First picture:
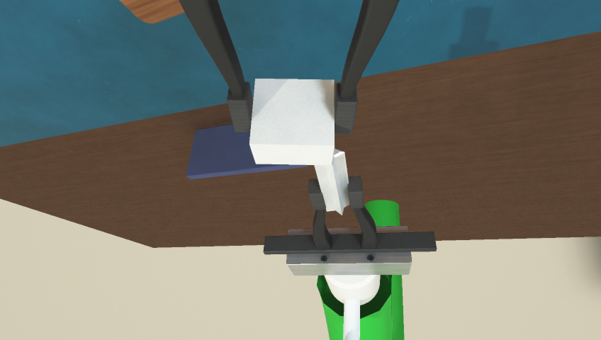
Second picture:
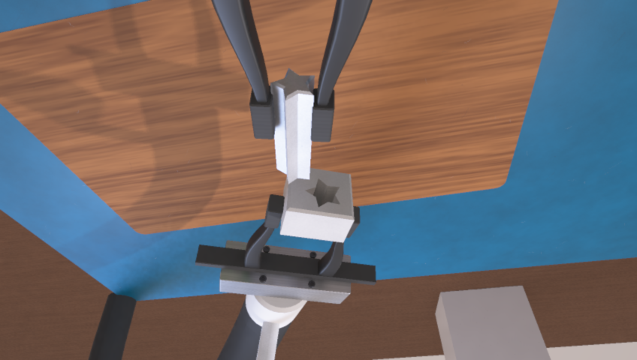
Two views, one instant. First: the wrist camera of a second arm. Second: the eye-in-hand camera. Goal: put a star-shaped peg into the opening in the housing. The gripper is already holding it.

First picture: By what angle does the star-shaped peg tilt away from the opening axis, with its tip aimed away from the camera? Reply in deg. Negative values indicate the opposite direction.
11
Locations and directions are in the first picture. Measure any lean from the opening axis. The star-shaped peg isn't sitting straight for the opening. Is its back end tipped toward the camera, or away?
Toward
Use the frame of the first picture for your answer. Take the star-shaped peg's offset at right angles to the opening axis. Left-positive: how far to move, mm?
16.9 mm
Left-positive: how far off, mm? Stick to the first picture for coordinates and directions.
-16.9 mm
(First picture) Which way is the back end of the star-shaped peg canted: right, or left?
It's canted right.
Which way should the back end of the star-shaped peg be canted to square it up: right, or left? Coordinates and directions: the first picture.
It should be canted left.
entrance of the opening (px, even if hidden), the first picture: (291, 138)
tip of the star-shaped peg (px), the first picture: (327, 152)
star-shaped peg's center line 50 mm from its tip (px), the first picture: (337, 200)
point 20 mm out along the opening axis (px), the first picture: (292, 156)
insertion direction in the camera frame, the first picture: [-0.01, -0.37, -0.93]
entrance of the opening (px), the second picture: (324, 193)
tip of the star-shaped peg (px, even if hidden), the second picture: (295, 170)
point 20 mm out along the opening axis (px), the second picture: (334, 165)
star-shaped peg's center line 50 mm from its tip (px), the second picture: (294, 92)
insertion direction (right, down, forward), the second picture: [-0.22, 0.66, 0.72]
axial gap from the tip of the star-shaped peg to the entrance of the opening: 12.9 mm
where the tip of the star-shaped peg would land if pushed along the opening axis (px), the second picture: (290, 188)
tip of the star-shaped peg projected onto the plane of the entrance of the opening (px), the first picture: (328, 140)
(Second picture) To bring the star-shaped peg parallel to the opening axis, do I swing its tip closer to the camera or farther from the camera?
closer
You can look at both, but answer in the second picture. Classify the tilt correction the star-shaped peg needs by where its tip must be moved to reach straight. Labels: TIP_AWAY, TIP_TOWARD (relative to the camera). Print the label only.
TIP_TOWARD
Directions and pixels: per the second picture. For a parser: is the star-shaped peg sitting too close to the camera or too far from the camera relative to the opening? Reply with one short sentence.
It is too close to the camera.
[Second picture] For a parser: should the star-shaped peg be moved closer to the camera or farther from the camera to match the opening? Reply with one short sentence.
It should be moved farther from the camera.
